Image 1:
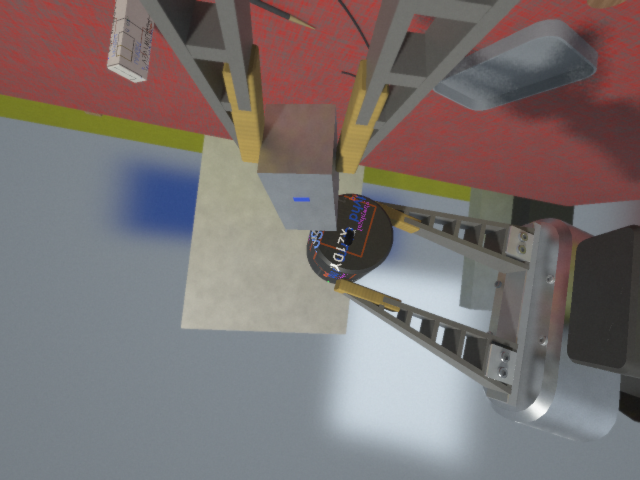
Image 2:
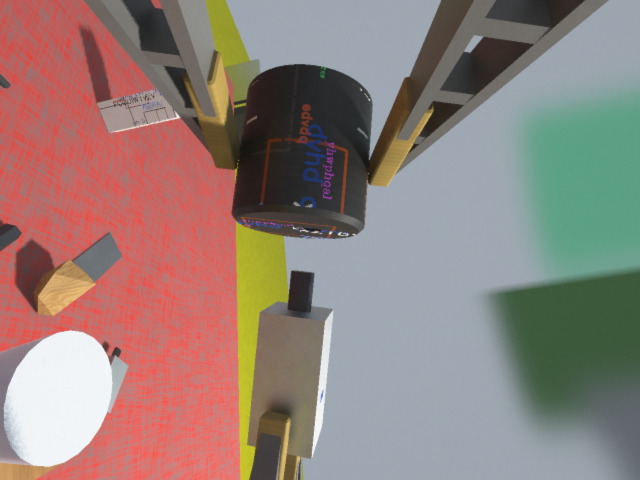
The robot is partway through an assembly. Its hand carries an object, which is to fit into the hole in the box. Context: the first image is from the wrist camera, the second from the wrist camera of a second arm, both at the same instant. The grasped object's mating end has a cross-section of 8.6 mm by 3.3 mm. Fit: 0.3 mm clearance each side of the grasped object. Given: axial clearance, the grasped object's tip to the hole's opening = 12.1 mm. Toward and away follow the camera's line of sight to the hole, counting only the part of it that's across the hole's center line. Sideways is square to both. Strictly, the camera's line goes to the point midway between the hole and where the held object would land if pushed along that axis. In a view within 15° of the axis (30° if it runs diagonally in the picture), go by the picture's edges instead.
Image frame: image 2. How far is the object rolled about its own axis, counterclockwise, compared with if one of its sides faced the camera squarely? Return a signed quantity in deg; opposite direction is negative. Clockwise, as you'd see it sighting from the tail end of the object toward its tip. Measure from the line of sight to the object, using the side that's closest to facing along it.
+12
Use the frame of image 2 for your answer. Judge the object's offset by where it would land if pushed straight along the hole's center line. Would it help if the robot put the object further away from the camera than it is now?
No
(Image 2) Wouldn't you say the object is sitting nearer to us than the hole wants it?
No
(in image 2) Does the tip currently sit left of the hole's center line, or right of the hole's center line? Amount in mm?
Left, 0.2 mm
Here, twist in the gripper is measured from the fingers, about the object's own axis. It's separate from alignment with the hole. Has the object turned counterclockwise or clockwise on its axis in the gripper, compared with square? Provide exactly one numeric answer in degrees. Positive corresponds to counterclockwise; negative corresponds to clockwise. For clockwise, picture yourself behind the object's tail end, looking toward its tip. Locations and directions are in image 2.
0
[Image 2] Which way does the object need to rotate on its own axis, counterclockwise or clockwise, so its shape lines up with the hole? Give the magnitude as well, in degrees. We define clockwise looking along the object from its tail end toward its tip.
Clockwise, 14 degrees
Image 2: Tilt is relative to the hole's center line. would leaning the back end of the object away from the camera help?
no
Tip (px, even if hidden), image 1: [315, 216]
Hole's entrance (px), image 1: [349, 236]
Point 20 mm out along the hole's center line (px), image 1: [358, 223]
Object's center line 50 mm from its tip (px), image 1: [301, 155]
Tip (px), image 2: [302, 271]
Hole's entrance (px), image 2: [307, 229]
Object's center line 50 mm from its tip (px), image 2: [289, 409]
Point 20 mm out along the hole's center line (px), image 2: [301, 294]
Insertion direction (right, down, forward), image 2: [0.09, -0.98, 0.16]
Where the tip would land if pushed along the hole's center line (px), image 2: [306, 238]
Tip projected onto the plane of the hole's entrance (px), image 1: [313, 225]
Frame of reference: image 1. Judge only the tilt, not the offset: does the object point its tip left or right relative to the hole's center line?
Right
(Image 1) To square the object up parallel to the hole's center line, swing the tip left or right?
Left
